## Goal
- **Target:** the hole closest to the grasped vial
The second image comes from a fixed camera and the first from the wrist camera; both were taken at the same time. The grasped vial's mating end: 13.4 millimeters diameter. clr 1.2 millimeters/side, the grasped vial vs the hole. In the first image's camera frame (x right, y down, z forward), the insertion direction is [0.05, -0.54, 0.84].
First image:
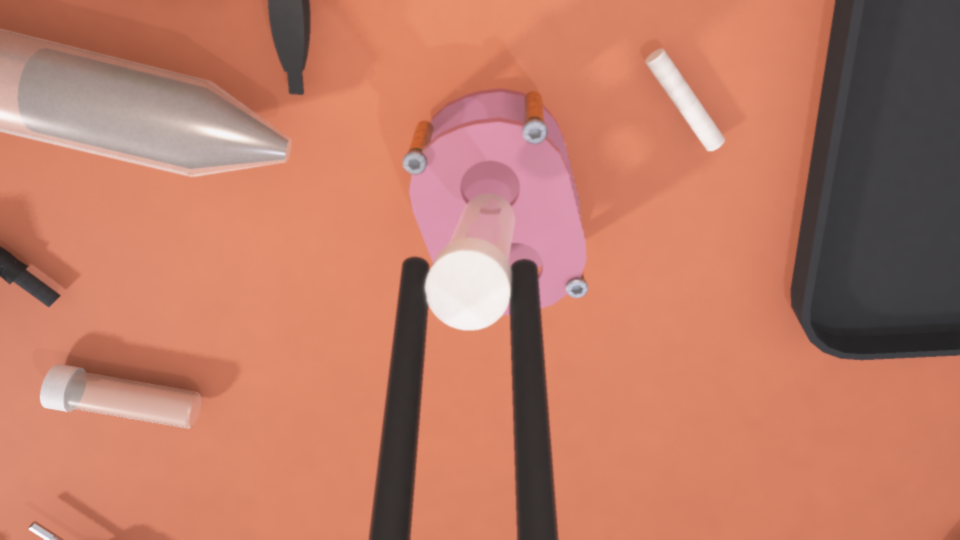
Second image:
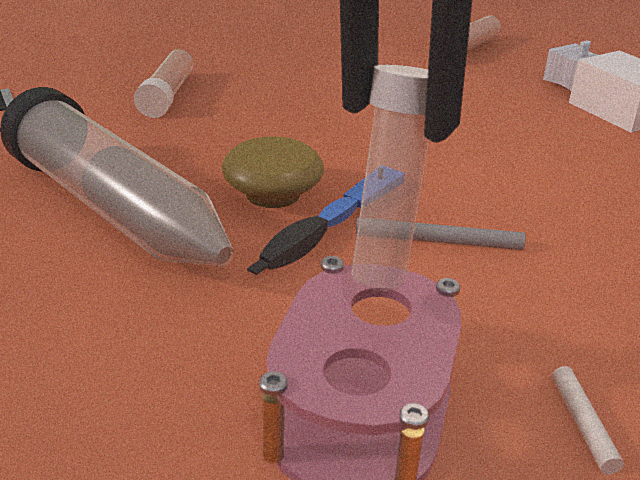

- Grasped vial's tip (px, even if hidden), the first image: [488, 218]
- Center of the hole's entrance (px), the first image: [490, 188]
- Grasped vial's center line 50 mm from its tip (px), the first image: [468, 288]
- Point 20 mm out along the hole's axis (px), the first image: [487, 224]
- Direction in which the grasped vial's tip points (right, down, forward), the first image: [0.09, -0.33, 0.94]
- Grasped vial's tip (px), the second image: [377, 280]
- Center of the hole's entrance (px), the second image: [381, 306]
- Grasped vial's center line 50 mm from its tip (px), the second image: [409, 77]
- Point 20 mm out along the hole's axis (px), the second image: [387, 241]
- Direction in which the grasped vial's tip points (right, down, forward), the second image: [-0.11, 0.93, 0.35]
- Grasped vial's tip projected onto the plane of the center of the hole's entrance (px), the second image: [375, 312]
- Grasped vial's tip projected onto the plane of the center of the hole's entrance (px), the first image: [490, 199]

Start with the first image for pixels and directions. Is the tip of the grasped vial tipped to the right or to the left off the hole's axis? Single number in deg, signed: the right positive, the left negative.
3

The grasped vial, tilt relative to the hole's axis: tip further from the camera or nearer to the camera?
Further

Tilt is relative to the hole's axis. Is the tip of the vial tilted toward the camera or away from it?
away

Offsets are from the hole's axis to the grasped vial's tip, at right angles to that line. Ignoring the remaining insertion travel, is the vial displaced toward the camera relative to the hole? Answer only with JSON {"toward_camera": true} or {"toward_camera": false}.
{"toward_camera": false}

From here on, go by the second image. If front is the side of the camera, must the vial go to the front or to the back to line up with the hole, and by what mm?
To the back, 3.1 mm.

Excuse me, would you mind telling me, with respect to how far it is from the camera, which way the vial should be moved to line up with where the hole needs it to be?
Farther from the camera
